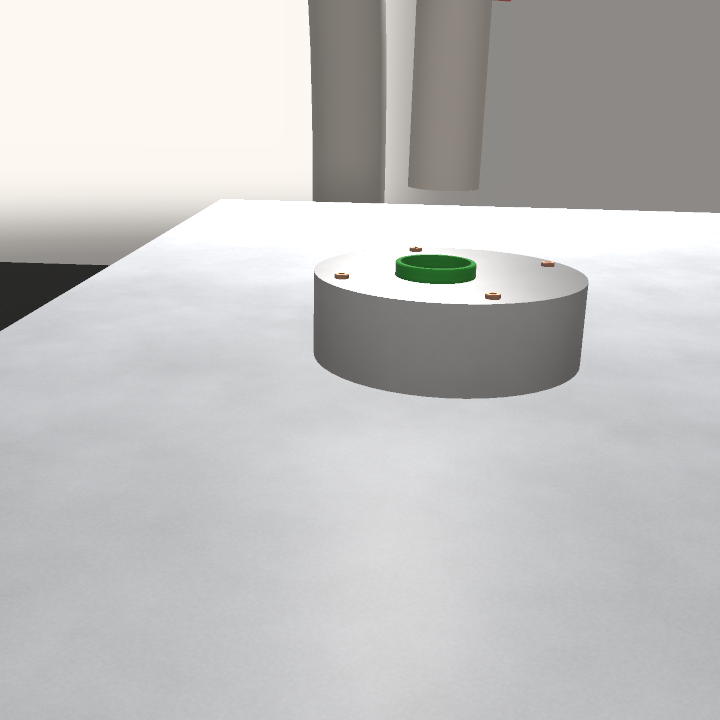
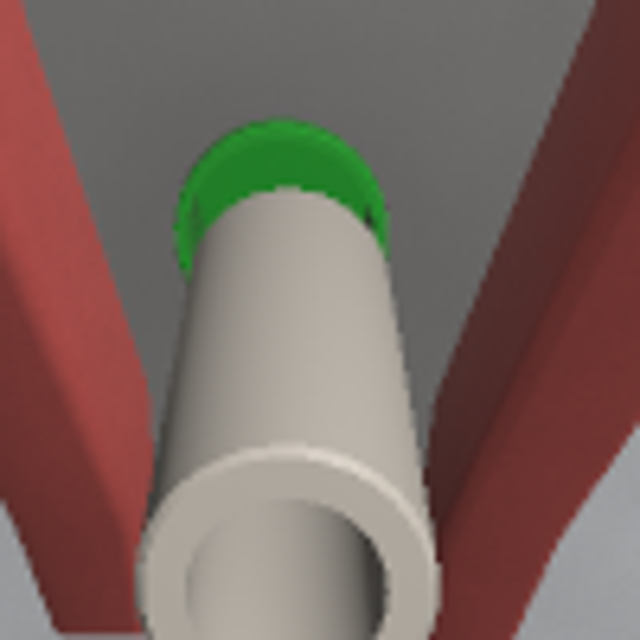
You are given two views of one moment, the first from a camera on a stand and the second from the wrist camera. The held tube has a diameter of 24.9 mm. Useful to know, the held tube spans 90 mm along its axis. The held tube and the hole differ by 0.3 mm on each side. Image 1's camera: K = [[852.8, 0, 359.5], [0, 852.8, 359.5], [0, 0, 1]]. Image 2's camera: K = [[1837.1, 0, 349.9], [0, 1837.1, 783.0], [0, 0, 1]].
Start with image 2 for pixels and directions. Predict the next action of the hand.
Shift the held tube 1 mm left. Then slide it straight in.
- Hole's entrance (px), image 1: (435, 261)
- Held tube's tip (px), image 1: (443, 187)
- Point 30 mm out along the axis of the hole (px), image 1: (440, 176)
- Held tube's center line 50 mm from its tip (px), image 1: (452, 35)
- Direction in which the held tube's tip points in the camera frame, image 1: [-0.03, 0.95, 0.30]
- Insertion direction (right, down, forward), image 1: [-0.02, 0.95, 0.30]
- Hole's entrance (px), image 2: (281, 237)
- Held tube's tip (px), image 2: (288, 292)
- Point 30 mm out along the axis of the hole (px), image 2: (277, 298)
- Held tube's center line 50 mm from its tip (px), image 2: (288, 429)
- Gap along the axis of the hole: 26 mm
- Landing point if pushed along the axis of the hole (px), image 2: (291, 239)
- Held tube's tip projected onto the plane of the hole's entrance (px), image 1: (439, 261)
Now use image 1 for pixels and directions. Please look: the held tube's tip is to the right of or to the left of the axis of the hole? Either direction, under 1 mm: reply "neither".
Right
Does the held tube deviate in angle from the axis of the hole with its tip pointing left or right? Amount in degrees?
0 degrees
